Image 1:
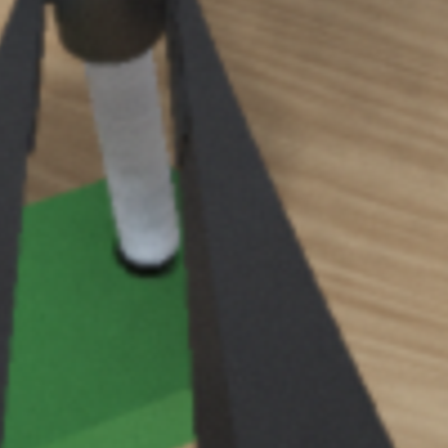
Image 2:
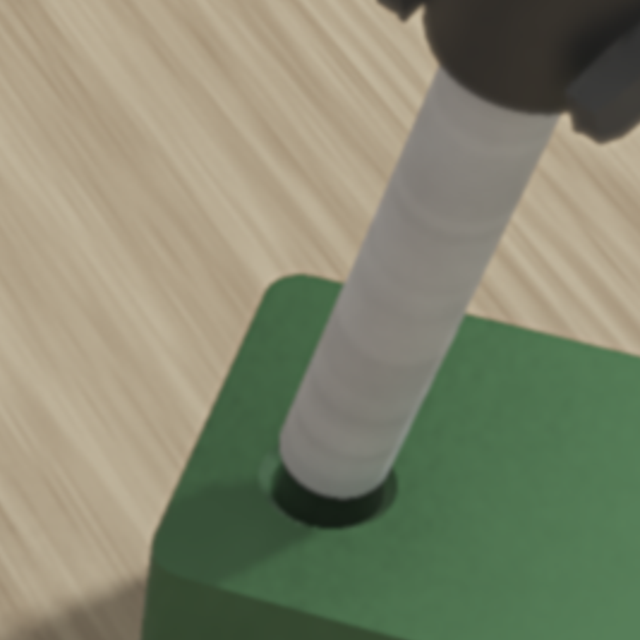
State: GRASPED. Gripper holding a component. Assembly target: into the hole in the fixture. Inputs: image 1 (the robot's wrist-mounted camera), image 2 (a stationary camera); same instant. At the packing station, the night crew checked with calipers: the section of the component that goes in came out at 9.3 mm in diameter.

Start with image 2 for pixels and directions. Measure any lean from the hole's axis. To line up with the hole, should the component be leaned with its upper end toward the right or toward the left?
Its upper end should be leaned toward the left.
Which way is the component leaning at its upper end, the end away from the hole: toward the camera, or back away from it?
Toward the camera
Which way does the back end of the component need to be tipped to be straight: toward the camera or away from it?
The back end needs to be tipped away from the camera.
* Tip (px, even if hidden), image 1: (150, 241)
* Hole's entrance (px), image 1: (147, 250)
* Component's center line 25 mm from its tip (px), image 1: (134, 151)
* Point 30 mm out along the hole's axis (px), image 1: (176, 151)
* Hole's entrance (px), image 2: (328, 480)
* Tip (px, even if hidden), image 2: (332, 455)
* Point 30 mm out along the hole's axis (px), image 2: (374, 206)
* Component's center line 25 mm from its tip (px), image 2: (414, 277)
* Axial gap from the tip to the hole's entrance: 3.0 mm
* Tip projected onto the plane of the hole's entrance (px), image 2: (328, 480)
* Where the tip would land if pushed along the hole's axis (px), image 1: (147, 250)
